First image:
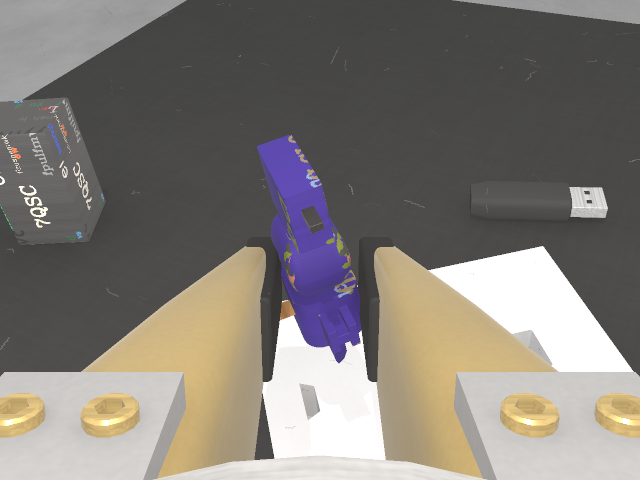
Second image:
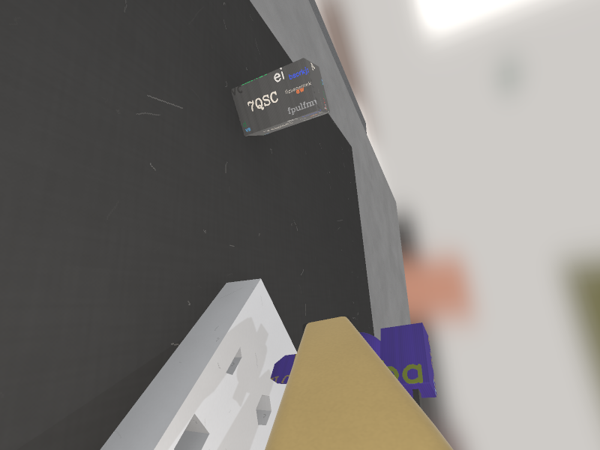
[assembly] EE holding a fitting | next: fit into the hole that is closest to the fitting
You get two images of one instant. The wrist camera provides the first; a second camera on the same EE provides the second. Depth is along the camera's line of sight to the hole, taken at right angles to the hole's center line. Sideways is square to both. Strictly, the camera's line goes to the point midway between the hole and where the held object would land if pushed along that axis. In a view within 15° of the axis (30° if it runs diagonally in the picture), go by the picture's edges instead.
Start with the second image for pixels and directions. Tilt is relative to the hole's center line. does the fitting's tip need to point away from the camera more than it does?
no
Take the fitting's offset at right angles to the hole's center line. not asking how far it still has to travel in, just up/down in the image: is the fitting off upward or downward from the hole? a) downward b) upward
a
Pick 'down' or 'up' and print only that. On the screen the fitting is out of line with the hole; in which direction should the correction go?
up
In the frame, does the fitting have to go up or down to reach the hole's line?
It has to go up in the frame.
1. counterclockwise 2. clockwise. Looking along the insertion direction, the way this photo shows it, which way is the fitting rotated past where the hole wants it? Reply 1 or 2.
1
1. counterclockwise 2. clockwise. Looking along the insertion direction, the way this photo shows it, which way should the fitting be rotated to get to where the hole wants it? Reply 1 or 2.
2
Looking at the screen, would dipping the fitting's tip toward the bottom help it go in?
No
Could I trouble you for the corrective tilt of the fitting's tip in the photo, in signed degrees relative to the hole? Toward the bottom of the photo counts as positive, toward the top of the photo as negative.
-5.2°
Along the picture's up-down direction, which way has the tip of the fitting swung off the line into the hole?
Downward
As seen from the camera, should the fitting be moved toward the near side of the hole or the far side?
near
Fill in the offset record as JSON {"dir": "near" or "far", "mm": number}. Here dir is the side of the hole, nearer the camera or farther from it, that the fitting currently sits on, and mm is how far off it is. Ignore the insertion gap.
{"dir": "far", "mm": 8.5}
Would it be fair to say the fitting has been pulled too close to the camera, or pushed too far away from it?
pushed
